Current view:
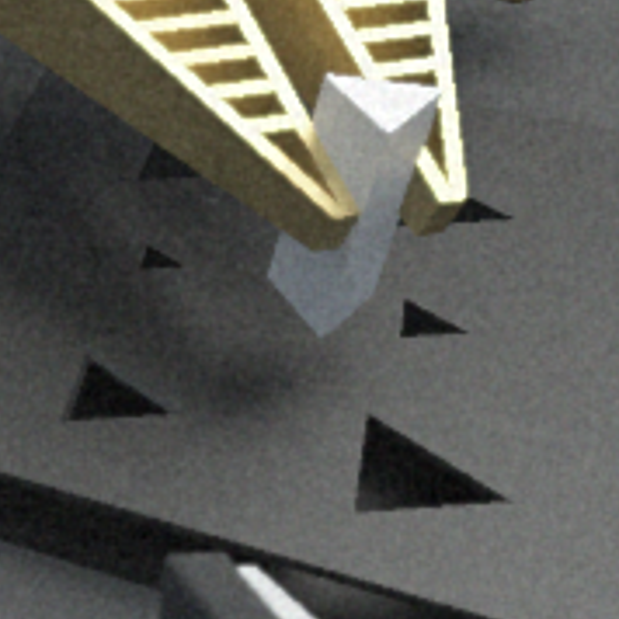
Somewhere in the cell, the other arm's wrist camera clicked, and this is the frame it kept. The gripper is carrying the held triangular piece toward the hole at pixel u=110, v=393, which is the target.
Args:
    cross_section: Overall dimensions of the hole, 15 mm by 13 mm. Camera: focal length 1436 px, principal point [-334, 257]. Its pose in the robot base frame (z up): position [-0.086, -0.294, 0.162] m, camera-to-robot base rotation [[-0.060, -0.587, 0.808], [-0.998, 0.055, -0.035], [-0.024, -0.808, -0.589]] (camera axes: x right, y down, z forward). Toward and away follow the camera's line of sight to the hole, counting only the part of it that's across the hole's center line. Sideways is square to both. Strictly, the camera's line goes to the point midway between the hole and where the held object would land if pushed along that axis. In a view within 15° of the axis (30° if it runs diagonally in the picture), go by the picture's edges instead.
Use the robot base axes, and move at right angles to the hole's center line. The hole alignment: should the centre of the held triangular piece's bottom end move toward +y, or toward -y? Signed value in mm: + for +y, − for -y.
29.6
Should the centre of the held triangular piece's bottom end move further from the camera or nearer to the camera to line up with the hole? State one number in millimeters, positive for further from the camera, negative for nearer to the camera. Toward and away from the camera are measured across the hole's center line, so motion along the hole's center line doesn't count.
-18.4
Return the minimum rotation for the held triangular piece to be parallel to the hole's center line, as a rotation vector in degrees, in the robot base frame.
[1, 3, 0]
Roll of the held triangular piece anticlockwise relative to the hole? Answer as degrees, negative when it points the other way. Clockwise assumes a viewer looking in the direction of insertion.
37.4
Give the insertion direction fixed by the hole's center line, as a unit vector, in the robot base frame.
[0.00, 0.00, -1.00]
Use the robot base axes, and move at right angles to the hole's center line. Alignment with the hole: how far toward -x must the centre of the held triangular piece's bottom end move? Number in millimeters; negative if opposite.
4.7
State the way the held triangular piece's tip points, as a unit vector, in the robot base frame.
[0.04, -0.02, -1.00]
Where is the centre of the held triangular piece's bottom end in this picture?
[320, 302]
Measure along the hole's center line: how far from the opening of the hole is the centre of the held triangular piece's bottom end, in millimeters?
10.5 mm
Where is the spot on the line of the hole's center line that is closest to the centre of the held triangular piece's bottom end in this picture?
[122, 335]
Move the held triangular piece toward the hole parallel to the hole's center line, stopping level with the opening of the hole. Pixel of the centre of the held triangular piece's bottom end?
[302, 360]
